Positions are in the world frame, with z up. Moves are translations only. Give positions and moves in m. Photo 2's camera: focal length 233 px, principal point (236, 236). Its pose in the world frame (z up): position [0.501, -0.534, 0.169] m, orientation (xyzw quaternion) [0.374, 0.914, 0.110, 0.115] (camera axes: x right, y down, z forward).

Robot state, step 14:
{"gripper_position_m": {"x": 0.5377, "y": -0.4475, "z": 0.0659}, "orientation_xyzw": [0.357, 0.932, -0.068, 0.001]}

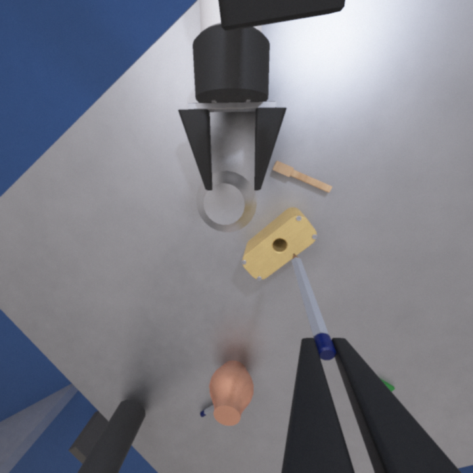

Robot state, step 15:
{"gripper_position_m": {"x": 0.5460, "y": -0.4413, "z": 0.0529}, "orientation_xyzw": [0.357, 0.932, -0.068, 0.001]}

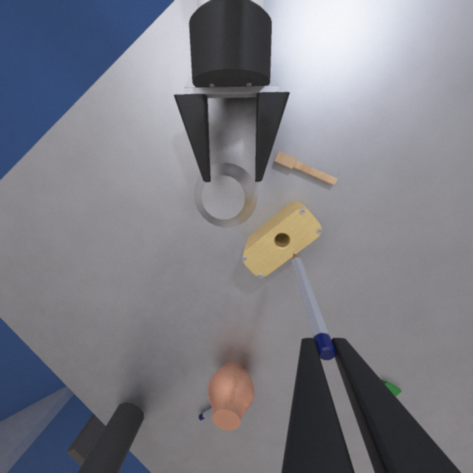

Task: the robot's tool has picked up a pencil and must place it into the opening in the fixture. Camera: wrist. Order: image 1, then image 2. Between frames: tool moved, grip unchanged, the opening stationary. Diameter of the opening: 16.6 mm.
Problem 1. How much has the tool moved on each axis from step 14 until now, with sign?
{"x": 0.0083, "y": 0.0062, "z": -0.0130}

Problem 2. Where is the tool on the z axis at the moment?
0.0529
